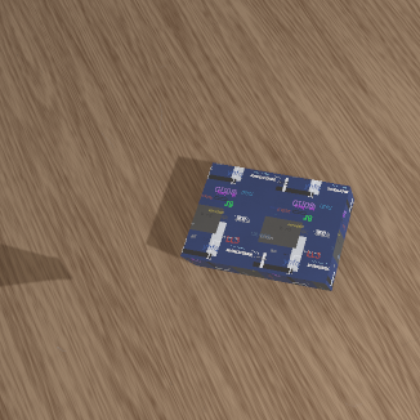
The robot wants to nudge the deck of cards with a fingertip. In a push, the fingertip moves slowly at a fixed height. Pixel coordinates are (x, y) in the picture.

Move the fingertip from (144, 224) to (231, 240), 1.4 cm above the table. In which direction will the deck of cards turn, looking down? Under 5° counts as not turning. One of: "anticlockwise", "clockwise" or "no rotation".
anticlockwise
